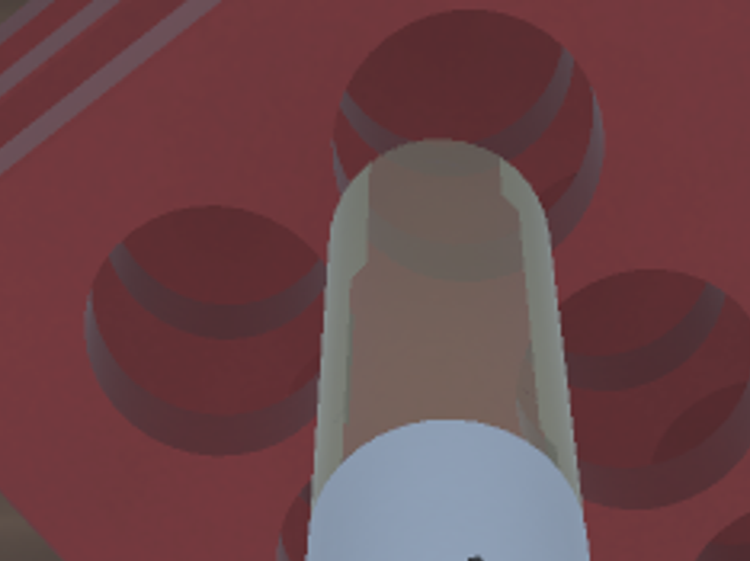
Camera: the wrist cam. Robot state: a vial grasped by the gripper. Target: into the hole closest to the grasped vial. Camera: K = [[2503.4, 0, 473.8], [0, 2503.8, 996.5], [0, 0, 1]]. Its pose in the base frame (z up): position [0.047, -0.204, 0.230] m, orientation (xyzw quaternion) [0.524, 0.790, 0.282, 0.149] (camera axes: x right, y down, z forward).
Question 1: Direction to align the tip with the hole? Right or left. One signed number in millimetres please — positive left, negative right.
-3.0
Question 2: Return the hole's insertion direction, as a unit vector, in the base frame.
[0.00, 0.00, -1.00]
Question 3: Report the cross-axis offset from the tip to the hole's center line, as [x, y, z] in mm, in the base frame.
[-4.9, 0.4, 0.0]
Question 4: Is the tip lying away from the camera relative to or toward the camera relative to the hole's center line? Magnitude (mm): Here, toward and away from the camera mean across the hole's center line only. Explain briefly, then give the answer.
Tip at (439, 244), hole at (468, 150)
Gap along the axis ≈ 6.5 mm
Pushed straight in, it lands at (434, 211)
Its miss has a component of 54.8 px away from the camera
Scale that way ≈ 14.08 px/mm
Offset = 54.8 / 14.08 = 3.9 mm
Answer: 3.9 mm away
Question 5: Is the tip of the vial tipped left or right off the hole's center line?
right
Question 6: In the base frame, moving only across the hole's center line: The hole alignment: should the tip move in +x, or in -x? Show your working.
Move right ≈ 3.0 mm, along [-0.54, 0.84, 0.00]
Move away from the camera ≈ -3.9 mm, along [0.84, 0.54, 0.00]
x: 3.0 × -0.54 + -3.9 × 0.84 = -4.9 mm
Answer: -x
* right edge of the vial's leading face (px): (537, 229)
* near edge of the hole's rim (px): (447, 11)
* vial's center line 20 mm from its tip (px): (442, 362)
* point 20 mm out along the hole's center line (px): (486, 254)
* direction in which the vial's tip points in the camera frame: [-0.02, -0.61, 0.79]
